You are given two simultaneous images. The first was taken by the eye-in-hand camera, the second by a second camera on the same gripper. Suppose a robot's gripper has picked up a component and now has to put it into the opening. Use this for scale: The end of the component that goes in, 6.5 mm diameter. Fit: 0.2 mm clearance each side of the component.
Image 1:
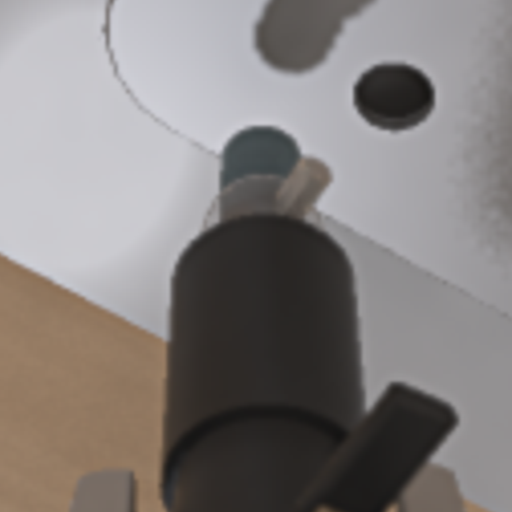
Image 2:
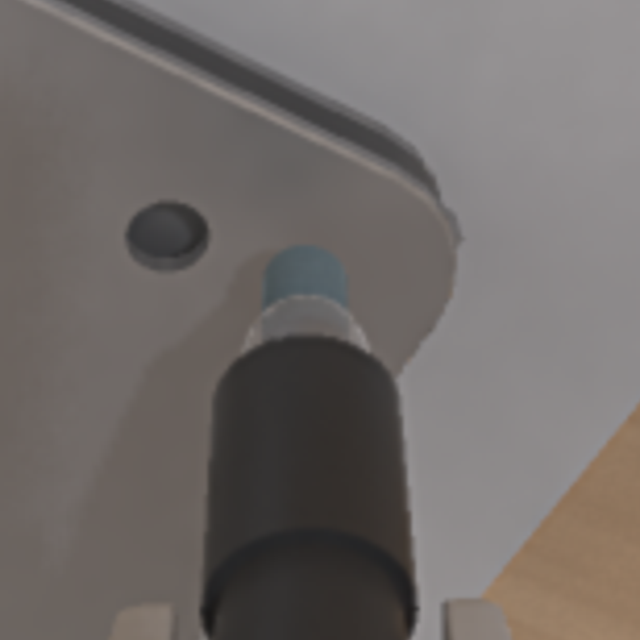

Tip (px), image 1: [261, 157]
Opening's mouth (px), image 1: [394, 96]
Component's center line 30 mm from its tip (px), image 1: [265, 433]
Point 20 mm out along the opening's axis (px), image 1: [390, 250]
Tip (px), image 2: [304, 277]
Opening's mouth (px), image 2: [167, 237]
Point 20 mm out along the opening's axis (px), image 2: [175, 395]
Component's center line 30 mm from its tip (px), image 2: [308, 558]
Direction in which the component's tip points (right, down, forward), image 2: [-0.02, -0.44, 0.90]
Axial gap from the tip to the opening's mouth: 8.0 mm
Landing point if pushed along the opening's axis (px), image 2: [295, 220]
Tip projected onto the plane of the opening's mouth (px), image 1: [268, 101]
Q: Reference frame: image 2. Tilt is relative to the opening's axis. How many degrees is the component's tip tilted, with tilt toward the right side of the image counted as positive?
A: 5°
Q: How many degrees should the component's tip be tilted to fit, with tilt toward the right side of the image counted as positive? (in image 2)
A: -5°
